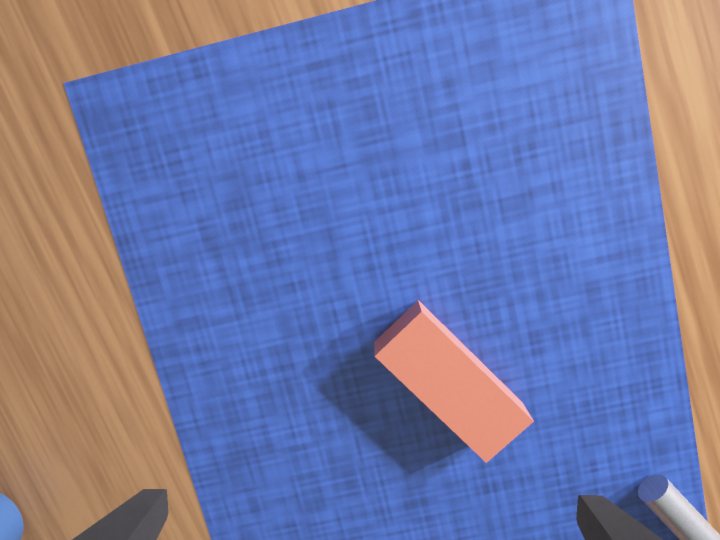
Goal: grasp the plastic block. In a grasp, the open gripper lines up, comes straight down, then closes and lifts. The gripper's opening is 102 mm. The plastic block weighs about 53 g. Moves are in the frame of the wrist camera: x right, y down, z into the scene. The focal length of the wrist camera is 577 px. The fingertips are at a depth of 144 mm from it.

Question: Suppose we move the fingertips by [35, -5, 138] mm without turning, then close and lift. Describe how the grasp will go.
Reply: The fingers miss it, and close on air.
